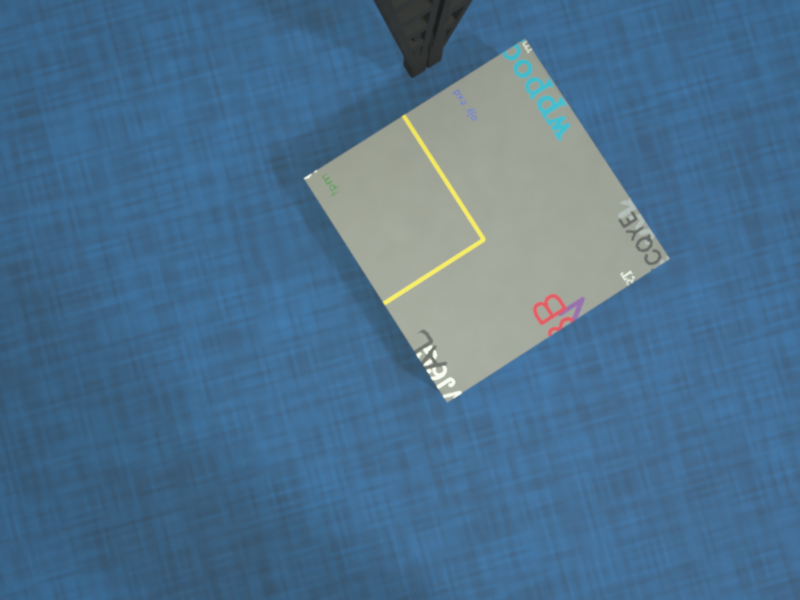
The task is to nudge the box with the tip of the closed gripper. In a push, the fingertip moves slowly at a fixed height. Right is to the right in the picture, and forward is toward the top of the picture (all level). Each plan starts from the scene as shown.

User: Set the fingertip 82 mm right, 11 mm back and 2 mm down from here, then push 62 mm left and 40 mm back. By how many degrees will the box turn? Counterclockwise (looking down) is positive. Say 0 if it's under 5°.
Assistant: 19

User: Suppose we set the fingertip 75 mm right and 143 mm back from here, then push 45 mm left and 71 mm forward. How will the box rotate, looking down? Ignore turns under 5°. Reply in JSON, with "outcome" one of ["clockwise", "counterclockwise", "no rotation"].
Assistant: {"outcome": "no rotation"}

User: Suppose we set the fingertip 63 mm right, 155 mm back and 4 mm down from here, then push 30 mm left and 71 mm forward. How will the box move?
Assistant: It slides along with almost no turn.

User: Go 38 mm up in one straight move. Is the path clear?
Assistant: Yes.

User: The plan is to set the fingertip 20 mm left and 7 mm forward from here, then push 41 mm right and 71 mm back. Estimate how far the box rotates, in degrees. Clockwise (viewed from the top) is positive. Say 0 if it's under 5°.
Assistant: 0

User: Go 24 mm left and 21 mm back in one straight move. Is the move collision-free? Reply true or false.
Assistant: true

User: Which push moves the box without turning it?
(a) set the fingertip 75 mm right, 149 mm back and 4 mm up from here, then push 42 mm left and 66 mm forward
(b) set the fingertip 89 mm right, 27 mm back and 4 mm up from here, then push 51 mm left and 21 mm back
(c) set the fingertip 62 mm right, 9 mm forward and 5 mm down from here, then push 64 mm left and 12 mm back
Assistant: (a)

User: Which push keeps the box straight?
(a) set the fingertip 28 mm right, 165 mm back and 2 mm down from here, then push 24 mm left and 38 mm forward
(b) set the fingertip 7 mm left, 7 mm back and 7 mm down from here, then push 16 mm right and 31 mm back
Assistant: (b)

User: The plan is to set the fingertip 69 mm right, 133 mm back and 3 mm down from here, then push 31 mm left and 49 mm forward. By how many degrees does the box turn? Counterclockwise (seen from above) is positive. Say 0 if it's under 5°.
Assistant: 0

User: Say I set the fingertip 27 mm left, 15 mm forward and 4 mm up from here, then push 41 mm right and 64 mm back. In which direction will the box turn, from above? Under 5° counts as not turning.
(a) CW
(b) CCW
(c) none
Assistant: c

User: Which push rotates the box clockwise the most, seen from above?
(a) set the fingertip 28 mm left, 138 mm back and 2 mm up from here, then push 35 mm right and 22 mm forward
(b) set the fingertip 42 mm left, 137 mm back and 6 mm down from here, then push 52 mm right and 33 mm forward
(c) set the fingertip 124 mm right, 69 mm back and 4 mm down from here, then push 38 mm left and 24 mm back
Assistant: (c)
